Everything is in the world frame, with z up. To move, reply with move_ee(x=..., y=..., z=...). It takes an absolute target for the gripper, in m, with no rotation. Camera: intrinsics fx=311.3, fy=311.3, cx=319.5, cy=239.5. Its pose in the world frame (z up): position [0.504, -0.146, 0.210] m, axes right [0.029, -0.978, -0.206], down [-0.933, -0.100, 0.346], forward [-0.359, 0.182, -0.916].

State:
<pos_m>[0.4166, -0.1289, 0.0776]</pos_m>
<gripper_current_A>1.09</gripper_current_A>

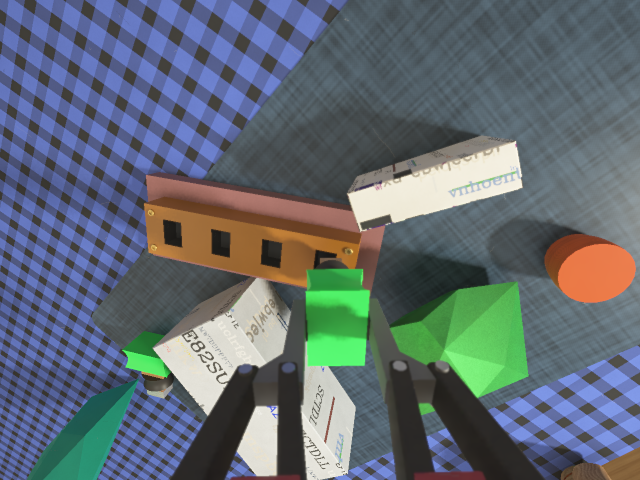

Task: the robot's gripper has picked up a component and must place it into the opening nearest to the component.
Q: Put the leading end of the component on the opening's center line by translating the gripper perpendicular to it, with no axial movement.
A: move_ee(x=0.4182, y=-0.1243, z=0.0776)
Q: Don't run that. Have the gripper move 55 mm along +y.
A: move_ee(x=0.4166, y=-0.0739, z=0.0776)
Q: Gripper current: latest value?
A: 1.09 A
